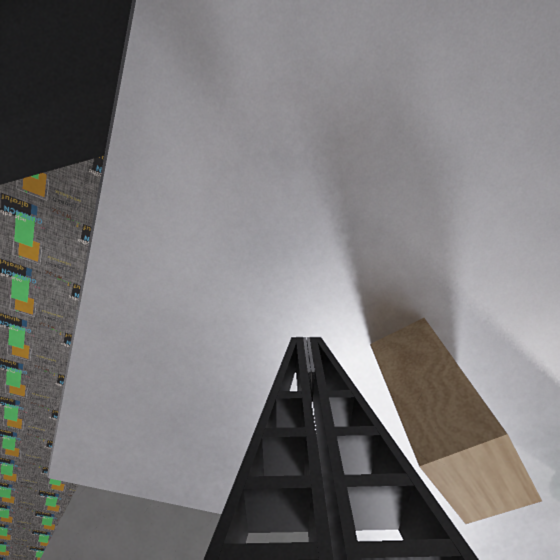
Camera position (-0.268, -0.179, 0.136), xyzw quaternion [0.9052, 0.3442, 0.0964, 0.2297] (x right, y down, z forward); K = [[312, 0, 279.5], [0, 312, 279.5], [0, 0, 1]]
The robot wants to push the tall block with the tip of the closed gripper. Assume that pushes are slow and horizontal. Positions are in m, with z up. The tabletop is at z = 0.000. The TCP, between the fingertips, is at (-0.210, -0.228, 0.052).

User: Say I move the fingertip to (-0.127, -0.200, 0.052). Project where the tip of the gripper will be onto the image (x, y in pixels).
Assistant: (499, 415)

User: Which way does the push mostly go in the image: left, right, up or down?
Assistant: right

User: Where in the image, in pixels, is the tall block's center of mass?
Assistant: (442, 411)

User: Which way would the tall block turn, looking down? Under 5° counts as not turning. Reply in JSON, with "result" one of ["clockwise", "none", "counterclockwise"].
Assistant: {"result": "clockwise"}

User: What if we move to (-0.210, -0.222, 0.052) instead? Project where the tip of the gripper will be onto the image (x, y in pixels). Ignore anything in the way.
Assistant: (317, 341)

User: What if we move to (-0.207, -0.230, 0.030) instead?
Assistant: (302, 322)

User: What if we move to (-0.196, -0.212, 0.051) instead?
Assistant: (367, 344)

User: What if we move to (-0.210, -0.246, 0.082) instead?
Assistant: (271, 458)

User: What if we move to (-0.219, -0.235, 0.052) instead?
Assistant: (274, 351)

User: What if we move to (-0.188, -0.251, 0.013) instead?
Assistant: (298, 348)

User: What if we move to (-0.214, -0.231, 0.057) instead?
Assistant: (292, 360)

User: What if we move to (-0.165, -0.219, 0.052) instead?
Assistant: (405, 396)
